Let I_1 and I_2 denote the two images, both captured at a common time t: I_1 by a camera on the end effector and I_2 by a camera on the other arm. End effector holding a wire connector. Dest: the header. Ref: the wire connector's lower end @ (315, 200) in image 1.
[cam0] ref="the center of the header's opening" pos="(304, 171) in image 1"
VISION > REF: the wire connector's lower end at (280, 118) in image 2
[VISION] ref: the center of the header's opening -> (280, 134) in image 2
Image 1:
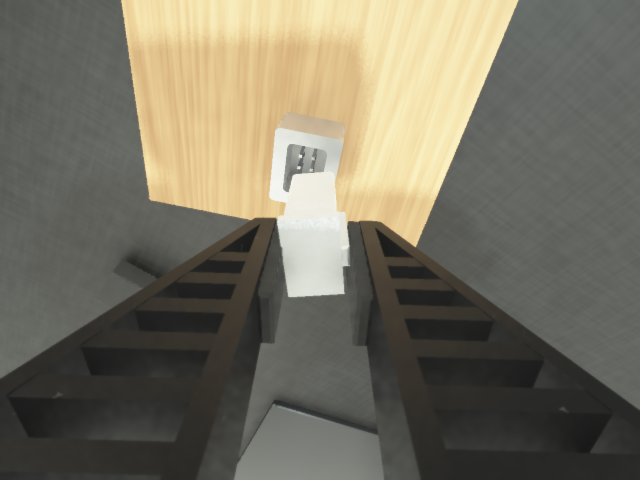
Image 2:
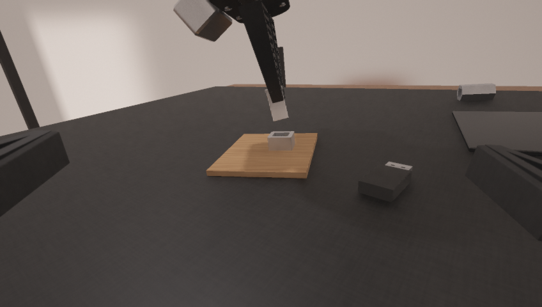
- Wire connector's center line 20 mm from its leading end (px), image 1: (313, 246)
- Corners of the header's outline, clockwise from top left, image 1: (287, 142), (327, 150), (318, 198), (282, 191)
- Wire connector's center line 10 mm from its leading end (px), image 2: (277, 106)
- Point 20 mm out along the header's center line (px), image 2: (278, 109)
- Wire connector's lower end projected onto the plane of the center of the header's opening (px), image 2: (282, 132)
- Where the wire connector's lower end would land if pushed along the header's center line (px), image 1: (321, 175)
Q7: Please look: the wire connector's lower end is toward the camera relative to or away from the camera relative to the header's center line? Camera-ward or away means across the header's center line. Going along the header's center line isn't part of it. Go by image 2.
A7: Away
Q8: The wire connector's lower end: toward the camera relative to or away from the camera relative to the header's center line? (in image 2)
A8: Away
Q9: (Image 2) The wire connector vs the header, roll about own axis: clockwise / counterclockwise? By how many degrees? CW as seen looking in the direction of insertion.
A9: Counterclockwise, 14 degrees
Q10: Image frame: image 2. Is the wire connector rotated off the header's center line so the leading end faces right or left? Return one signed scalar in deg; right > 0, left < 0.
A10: 9
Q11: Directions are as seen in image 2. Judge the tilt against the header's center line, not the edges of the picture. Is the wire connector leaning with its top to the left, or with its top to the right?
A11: Top to the left
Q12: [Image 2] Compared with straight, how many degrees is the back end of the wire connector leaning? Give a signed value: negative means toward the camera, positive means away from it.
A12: +6°
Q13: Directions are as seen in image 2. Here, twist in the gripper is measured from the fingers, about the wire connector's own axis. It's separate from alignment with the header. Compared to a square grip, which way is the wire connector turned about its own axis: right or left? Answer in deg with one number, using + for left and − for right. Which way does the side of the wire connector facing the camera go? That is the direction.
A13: -6
